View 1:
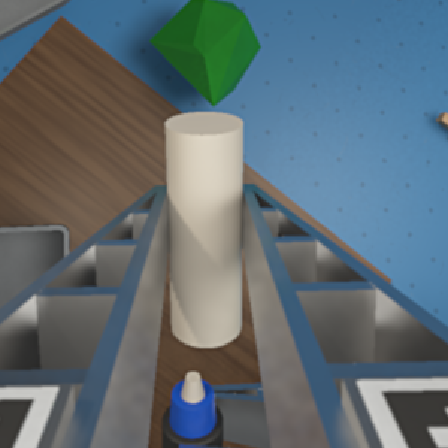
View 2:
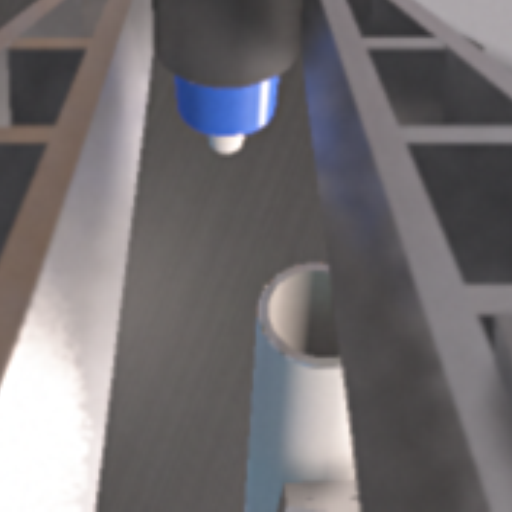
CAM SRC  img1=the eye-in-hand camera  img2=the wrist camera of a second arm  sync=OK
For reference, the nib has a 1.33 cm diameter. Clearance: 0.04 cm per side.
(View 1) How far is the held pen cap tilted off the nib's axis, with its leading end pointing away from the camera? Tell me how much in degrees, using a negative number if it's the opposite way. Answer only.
-1
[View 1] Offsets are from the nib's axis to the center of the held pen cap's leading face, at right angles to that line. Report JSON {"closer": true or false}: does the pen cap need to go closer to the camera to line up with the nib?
{"closer": false}
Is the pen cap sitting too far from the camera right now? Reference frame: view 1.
No
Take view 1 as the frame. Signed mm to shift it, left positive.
3 mm
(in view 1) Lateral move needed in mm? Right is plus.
-3 mm
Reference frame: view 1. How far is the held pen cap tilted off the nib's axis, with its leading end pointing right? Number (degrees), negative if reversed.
1
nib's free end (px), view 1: [192, 376]
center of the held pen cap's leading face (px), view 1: [206, 325]
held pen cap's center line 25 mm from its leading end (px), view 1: [205, 234]
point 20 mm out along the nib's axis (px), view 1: [193, 316]
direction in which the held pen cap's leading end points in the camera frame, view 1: [0.01, 0.96, 0.29]
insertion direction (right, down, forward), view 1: [-0.01, 0.95, 0.32]
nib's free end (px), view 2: [225, 141]
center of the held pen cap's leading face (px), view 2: [321, 312]
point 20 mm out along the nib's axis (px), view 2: [224, 258]
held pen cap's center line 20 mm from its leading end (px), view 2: [311, 411]
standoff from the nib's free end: 27 mm
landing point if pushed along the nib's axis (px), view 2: [331, 156]
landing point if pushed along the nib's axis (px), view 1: [205, 413]
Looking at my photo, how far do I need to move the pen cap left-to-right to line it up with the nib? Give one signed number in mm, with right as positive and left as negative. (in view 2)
-13 mm
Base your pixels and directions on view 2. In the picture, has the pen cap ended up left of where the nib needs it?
No
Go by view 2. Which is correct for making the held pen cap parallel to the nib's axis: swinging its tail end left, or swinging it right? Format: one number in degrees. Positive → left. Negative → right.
-1
